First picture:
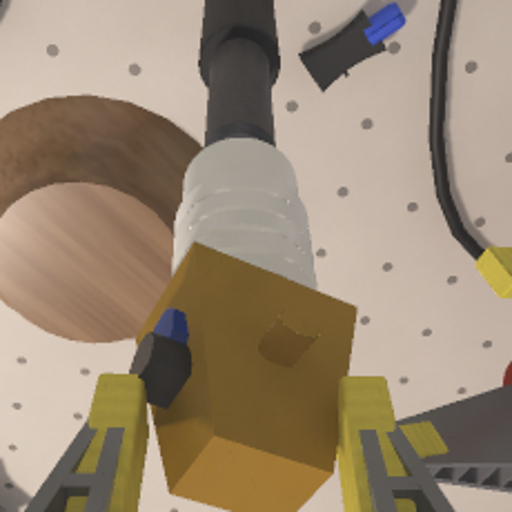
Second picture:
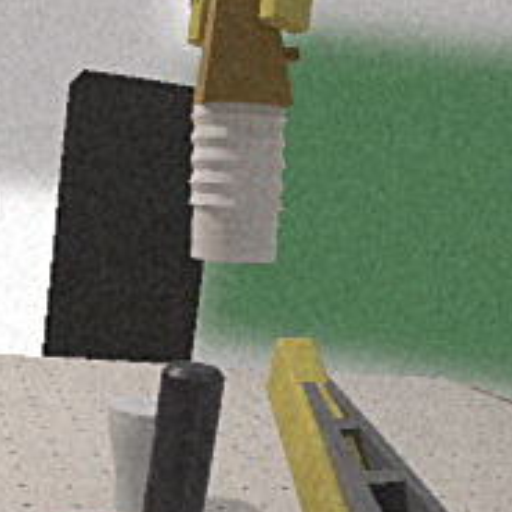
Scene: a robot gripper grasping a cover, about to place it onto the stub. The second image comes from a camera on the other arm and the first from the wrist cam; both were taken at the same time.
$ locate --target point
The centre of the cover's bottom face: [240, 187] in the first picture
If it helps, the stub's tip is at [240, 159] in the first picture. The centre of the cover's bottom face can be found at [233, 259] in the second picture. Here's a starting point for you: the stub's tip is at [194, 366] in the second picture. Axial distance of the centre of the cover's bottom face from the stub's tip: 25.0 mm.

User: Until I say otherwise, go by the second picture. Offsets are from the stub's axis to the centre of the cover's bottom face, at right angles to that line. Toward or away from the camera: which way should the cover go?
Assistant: Toward the camera
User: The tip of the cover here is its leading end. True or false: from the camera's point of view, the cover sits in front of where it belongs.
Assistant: False
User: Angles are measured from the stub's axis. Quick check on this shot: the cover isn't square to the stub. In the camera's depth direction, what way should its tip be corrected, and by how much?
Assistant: Toward the camera, 4°
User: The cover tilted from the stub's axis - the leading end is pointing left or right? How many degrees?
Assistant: 4 deg right
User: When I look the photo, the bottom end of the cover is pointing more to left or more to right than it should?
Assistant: right
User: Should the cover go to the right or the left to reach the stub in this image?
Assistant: The left
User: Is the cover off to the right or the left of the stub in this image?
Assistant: The right
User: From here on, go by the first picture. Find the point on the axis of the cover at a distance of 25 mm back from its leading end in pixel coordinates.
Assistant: [243, 280]
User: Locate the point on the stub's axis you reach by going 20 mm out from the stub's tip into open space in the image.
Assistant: [240, 209]
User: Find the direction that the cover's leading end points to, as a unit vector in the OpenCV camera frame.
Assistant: [-0.02, -0.68, 0.73]
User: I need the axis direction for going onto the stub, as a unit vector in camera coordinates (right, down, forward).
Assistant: [-0.01, -0.61, 0.79]
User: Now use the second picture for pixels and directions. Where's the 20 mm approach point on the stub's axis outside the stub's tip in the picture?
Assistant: [205, 278]
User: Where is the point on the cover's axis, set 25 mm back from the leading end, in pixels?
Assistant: [238, 149]
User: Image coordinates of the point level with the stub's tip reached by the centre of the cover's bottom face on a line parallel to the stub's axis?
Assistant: [219, 366]
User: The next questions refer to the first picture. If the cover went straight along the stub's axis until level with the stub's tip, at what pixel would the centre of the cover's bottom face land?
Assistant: [239, 126]
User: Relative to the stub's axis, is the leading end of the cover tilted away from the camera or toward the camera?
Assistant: toward
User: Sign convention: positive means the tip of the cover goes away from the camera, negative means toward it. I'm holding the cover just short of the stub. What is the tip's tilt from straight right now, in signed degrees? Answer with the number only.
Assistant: -5
